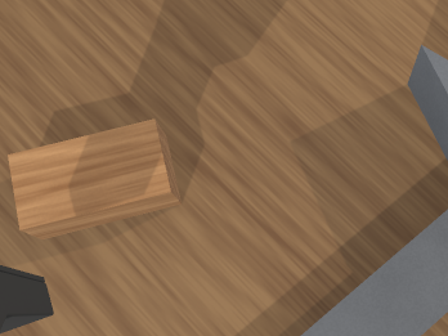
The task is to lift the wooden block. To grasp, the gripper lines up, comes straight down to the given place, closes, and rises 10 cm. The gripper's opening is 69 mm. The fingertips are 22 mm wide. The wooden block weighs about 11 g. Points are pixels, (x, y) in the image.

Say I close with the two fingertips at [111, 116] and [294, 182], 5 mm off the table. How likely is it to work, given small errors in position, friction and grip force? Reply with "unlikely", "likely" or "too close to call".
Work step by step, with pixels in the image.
Way in: clear.
The fingers overlap it by 10 mm from their tips.
They only catch its edge, so the first finger pushes it aside.
Answer: unlikely
